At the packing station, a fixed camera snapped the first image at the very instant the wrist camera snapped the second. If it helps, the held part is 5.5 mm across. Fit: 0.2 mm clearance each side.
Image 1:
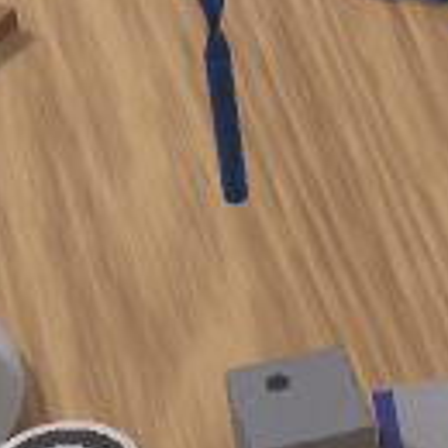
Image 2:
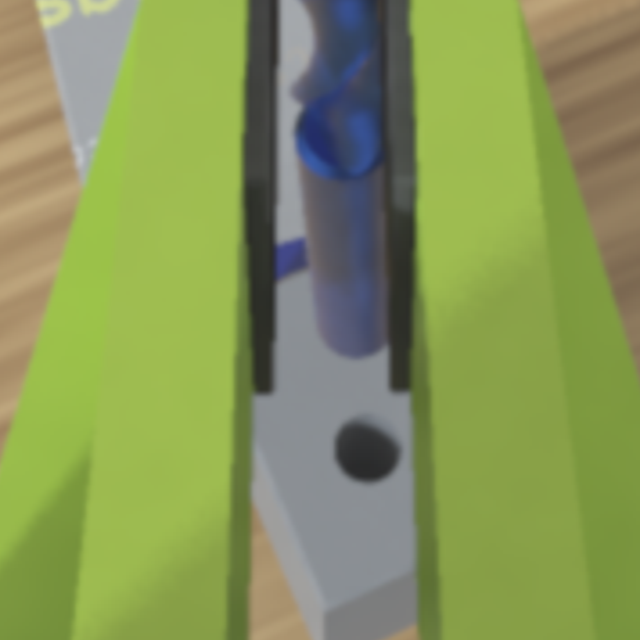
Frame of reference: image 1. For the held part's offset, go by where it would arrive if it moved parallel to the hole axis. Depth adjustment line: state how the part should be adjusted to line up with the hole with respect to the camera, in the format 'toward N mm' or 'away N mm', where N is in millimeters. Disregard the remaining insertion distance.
toward 2 mm
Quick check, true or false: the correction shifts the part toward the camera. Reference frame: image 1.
True
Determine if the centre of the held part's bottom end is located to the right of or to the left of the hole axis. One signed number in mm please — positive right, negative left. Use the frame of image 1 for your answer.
-3
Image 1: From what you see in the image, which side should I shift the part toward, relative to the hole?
The right
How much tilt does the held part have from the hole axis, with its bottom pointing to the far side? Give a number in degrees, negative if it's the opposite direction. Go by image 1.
-1
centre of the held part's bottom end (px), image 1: (236, 198)
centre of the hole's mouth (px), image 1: (277, 383)
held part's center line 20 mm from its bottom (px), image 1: (225, 116)
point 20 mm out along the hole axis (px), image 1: (268, 313)
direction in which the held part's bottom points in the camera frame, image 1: [0.05, 0.68, 0.73]
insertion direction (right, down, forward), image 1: [0.05, 0.66, 0.75]
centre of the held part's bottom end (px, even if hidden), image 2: (356, 320)
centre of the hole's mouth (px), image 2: (367, 448)
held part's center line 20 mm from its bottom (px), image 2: (349, 218)
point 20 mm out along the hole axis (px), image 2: (370, 384)
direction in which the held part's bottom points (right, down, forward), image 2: [0.01, 0.52, 0.85]
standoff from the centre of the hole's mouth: 49 mm
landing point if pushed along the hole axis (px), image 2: (352, 495)
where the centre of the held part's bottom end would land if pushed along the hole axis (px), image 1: (261, 378)
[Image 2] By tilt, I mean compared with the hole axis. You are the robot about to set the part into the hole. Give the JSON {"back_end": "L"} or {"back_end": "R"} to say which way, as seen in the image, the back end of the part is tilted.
{"back_end": "L"}
